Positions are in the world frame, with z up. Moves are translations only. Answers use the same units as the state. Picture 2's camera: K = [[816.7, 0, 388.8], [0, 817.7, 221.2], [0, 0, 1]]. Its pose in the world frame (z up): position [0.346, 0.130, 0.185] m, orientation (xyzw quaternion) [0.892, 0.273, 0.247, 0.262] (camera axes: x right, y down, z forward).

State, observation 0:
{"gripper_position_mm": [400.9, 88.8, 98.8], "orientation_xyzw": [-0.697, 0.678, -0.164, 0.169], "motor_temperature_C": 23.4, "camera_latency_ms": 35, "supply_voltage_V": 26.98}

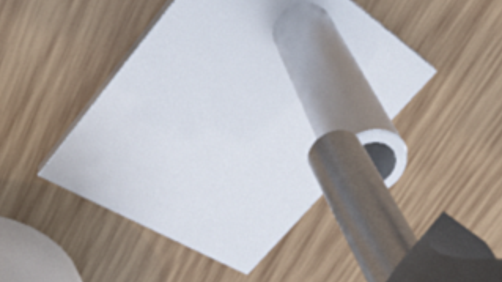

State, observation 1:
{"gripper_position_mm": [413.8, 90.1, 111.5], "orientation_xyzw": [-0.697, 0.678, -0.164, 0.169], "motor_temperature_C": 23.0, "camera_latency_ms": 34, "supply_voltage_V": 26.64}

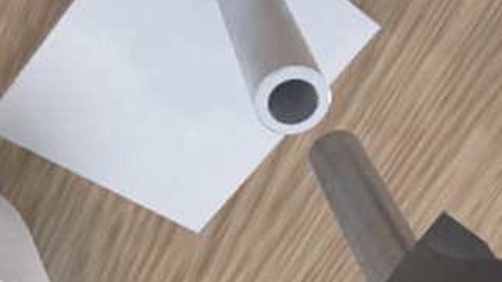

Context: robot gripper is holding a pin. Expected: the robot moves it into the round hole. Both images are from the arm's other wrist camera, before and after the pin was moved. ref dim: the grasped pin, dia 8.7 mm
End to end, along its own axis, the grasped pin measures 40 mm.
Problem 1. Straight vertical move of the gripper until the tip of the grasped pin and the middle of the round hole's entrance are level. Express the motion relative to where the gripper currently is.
[0.0, 0.0, -24.8]
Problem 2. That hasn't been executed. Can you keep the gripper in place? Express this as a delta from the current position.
[0.0, 0.0, 0.0]
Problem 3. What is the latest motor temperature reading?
23.0 C
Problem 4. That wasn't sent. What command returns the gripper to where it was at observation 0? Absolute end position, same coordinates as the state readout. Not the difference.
[400.9, 88.8, 98.8]
